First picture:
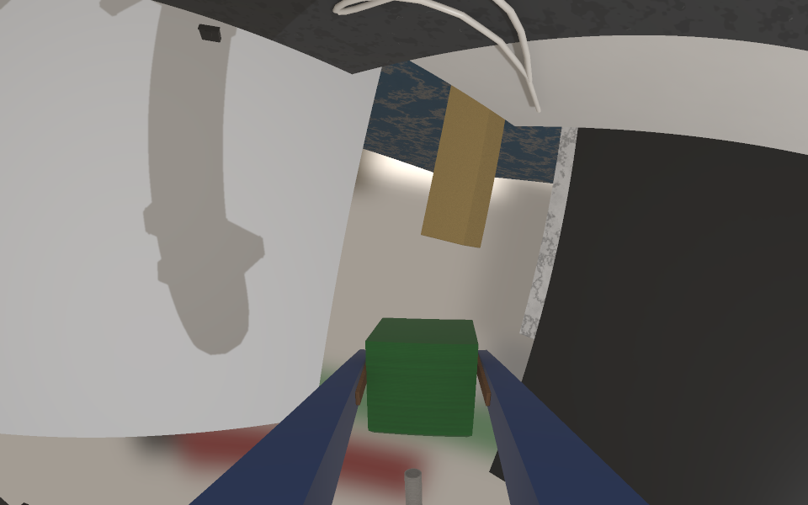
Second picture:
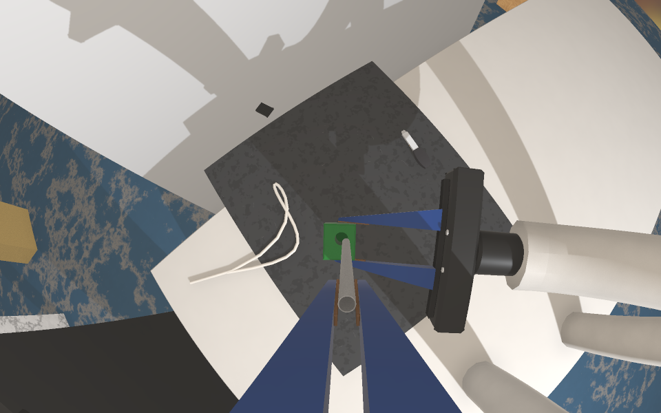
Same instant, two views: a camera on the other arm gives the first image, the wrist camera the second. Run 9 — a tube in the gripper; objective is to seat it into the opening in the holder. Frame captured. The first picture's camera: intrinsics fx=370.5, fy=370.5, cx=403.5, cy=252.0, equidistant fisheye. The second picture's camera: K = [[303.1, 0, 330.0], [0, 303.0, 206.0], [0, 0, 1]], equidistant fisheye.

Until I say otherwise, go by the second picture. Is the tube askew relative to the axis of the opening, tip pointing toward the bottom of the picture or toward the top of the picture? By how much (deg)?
Up, 2°
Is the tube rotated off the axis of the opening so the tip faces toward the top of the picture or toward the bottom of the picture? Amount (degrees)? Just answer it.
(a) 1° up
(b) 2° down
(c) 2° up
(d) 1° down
c
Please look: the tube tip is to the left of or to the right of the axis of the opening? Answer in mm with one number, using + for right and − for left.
+3.9
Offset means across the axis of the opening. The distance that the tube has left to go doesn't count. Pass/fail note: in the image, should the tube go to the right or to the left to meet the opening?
To the left
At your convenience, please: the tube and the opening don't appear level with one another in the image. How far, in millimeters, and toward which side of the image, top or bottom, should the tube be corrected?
Toward the top, 0.6 mm
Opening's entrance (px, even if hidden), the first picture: (413, 418)
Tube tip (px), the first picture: (412, 473)
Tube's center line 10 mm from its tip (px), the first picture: (413, 493)
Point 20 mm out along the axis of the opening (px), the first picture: (412, 464)
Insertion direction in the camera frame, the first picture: [0.00, -1.00, -0.07]
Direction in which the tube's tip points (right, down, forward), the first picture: [-0.04, -1.00, -0.06]
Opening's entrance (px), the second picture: (341, 238)
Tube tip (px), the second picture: (346, 242)
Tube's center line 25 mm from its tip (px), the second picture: (346, 247)
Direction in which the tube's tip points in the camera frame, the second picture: [0.05, -0.03, 1.00]
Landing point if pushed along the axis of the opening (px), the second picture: (345, 239)
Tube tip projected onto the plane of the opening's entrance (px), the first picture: (413, 424)
